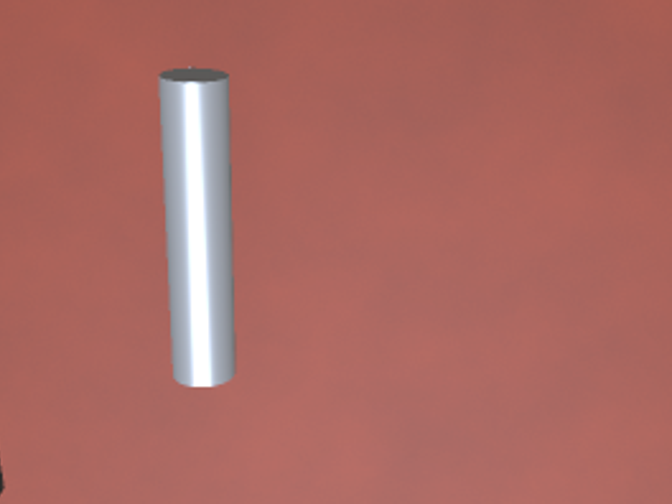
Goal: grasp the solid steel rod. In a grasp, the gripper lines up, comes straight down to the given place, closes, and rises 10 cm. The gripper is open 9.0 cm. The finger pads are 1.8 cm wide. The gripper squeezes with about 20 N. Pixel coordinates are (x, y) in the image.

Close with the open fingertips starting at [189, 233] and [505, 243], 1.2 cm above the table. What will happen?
A finger hits the solid steel rod on the way in.
